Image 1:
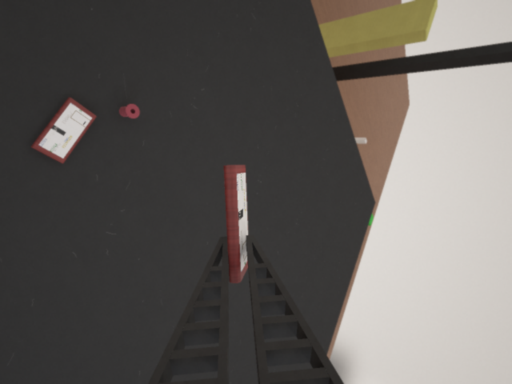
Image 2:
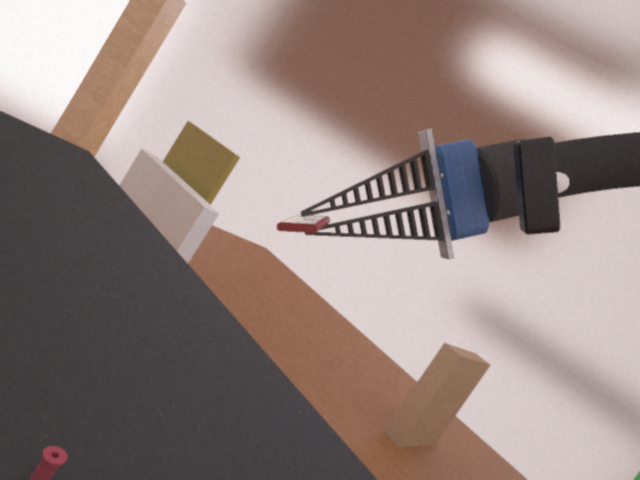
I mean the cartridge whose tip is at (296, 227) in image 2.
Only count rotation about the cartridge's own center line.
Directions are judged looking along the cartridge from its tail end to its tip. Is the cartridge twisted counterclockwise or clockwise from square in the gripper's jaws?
counterclockwise

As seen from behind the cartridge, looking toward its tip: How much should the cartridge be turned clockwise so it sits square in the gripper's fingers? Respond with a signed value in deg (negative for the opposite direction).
+14

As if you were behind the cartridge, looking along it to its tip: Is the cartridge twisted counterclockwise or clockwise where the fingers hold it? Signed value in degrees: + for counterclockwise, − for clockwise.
+14

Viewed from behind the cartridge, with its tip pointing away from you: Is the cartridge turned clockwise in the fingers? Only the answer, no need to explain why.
no
